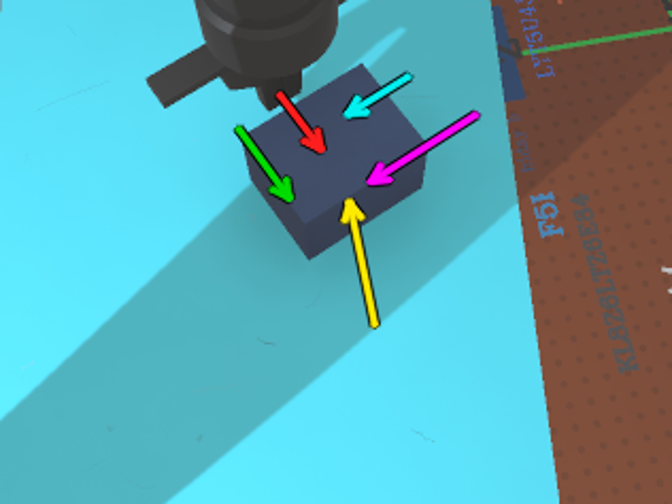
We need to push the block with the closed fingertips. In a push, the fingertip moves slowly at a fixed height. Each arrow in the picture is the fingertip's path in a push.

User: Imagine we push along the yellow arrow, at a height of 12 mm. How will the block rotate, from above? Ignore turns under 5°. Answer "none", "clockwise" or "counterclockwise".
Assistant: none
